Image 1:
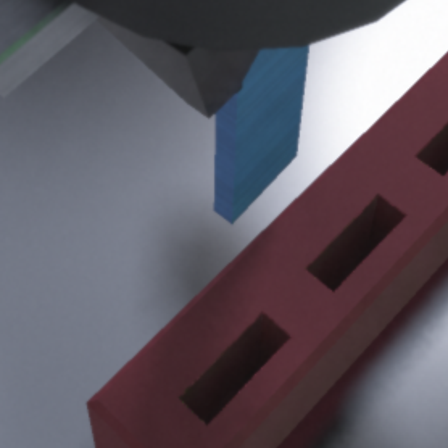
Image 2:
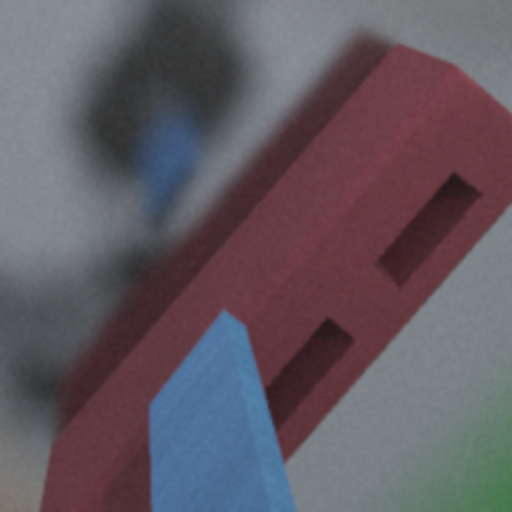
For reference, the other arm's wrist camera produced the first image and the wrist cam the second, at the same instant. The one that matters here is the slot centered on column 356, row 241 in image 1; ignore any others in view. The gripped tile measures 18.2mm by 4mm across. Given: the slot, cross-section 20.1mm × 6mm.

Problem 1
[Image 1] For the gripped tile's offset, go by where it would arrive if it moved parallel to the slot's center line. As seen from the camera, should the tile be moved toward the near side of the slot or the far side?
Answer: near
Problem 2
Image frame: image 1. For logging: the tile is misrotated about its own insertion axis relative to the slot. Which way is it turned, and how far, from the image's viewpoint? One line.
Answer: counterclockwise 2.8 degrees
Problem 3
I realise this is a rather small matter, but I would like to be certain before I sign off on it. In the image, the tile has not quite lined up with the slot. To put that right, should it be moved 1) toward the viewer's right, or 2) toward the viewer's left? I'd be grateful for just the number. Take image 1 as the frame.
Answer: 1
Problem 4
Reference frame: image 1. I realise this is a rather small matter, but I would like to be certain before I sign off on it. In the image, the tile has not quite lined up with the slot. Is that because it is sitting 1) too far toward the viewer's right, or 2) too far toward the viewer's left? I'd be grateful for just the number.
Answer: 2
